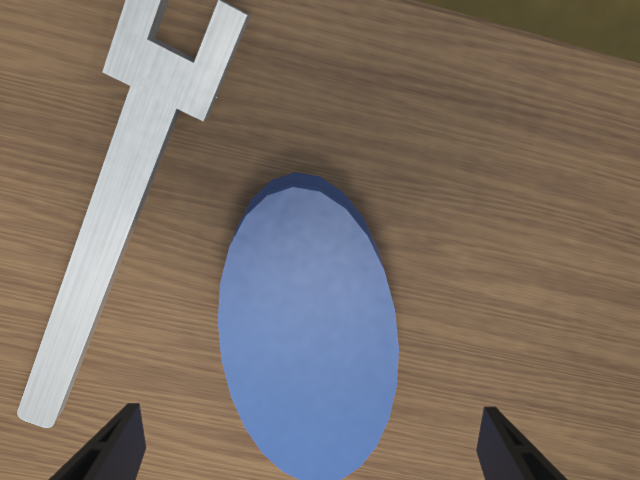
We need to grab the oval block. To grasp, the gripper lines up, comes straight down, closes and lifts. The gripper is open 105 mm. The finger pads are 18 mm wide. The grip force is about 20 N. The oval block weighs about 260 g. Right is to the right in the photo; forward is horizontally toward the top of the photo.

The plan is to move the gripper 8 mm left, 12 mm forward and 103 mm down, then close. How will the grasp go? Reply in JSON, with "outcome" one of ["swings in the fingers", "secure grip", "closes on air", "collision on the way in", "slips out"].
{"outcome": "secure grip"}
